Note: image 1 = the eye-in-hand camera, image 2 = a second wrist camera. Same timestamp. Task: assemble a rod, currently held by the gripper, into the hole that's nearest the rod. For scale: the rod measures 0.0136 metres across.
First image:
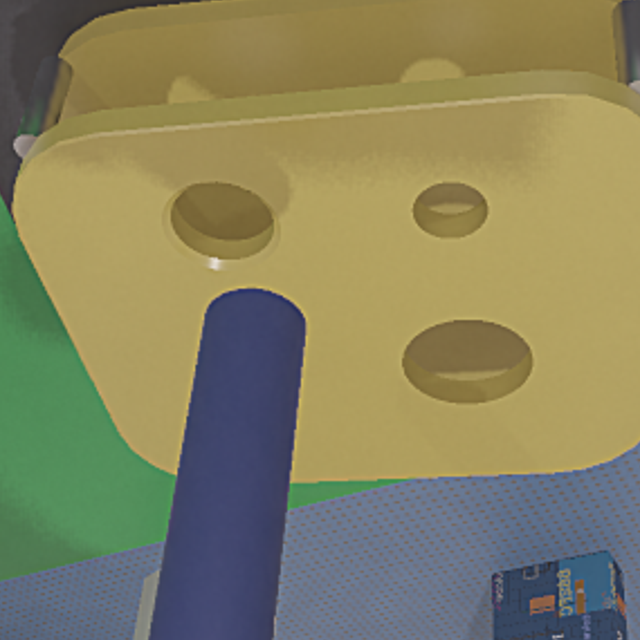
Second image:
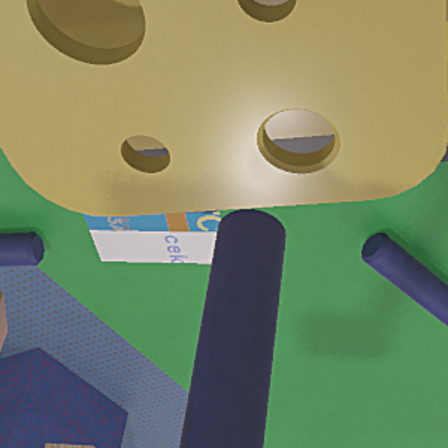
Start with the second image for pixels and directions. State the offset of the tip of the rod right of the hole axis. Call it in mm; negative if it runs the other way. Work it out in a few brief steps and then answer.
Tip at (252, 227), hole at (298, 142)
Gap along the axis ≈ 20.5 mm
Pushed straight in, it lands at (262, 156)
Its miss has a component of 33.4 px left
Scale that way ≈ 4.76 px/mm
Offset = 33.4 / 4.76 = 7.0 mm
Answer: -7.0
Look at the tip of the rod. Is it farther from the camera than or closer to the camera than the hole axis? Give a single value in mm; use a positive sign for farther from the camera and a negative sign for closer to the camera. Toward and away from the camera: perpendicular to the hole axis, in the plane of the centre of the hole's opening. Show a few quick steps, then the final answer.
The second image: tip at (252, 227), hole at (298, 142)
The first image: tip at (256, 315), hole at (221, 227)
Let g be the gap along the axis, d the offset away from the second image's camera, and s the offset to the right in the second image
s ≈ -7.0 mm
In the second image it looks 17.2 mm out along the axis: 0.66 g + 0.75 d + 0.02 s = 17.2
In the first image it looks 10.4 mm out along the axis: 0.7 g - 0.71 d + 0.06 s = 10.4
Solving: g = 20.6 mm, d = 5.0 mm
Answer: 5.0
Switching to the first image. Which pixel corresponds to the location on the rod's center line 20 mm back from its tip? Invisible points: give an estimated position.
(240, 435)
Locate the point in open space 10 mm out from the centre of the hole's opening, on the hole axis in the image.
(212, 277)
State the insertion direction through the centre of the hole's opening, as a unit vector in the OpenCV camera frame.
[0.06, -0.82, 0.57]
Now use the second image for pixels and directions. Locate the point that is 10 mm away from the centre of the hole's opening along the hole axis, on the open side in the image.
(294, 176)
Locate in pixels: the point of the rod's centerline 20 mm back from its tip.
(241, 307)
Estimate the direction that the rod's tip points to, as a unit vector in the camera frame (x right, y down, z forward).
[0.06, -0.82, 0.57]
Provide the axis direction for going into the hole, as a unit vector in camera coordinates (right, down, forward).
[0.06, -0.82, 0.57]
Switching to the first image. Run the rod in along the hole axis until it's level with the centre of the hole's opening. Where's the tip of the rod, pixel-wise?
(271, 208)
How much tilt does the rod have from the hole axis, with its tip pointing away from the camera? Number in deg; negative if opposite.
0
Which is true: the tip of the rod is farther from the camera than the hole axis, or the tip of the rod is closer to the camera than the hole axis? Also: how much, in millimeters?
5.4 mm closer
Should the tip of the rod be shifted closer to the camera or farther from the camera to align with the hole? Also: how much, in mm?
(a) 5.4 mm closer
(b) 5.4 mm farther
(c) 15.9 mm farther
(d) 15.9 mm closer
b
